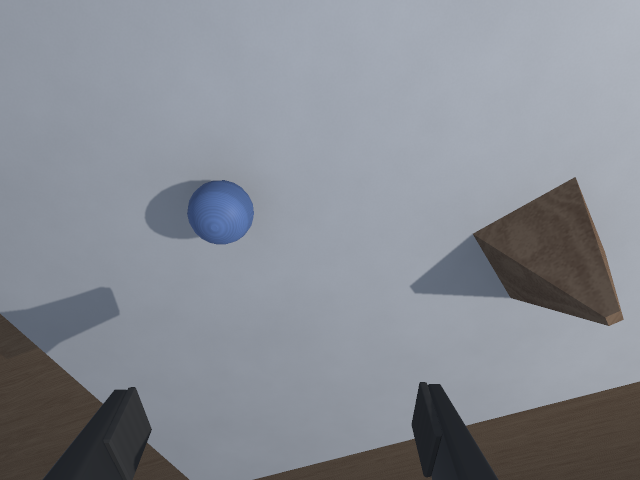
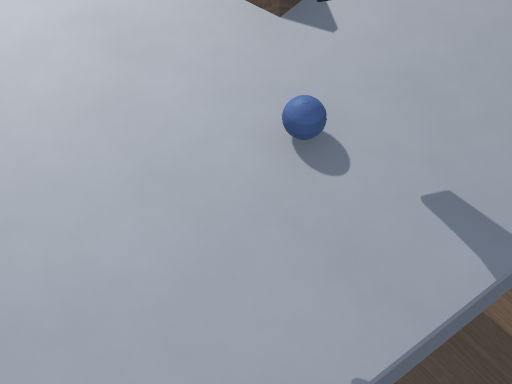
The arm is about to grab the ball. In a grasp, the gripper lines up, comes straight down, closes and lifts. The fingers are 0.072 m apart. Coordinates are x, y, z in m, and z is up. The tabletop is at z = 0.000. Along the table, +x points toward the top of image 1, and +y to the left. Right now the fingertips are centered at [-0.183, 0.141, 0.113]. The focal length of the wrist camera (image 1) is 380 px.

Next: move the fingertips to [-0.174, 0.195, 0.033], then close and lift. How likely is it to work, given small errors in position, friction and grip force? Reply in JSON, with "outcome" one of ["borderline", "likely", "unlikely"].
{"outcome": "unlikely"}

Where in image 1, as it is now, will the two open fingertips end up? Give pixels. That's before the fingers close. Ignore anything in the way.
[84, 232] and [251, 230]

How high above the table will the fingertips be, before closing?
0.033 m

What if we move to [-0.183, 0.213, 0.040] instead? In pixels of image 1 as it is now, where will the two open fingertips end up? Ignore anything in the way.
[39, 259] and [208, 257]

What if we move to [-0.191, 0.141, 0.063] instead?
[198, 306] and [382, 303]
